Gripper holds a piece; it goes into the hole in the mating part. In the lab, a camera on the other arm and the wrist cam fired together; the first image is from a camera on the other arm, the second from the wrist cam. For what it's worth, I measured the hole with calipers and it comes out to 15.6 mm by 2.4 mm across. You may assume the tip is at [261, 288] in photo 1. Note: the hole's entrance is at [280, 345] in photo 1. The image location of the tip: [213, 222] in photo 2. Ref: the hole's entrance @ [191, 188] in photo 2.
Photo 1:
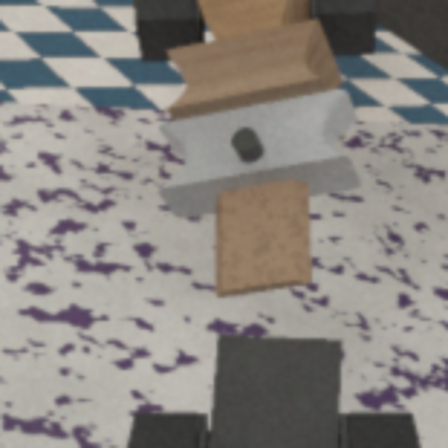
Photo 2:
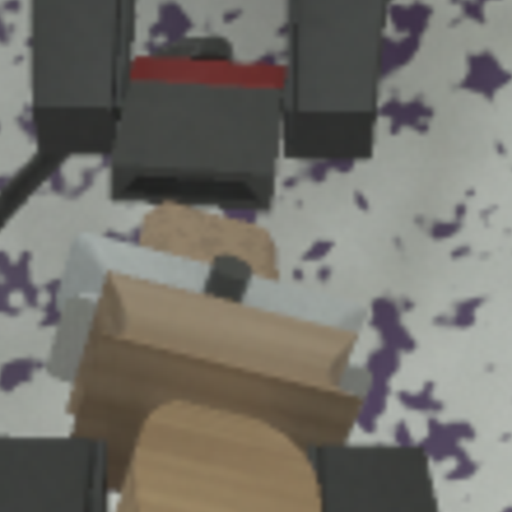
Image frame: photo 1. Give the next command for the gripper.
Tilt the piece's tail end 5° right and 4° away from the camera, pivoting on its tip. Twist it 15° counterclockwise, as seen from its tail end. Move the piece 3.3 mm right and 1.3 mm away from the camera. Then push it straight in.
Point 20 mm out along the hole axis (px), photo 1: [287, 229]
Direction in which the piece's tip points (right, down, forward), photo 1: [0.02, 0.94, -0.34]
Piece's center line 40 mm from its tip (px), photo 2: [208, 445]
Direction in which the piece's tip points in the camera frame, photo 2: [0.01, -0.62, 0.79]
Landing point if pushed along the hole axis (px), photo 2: [220, 178]
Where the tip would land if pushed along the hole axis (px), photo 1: [258, 339]
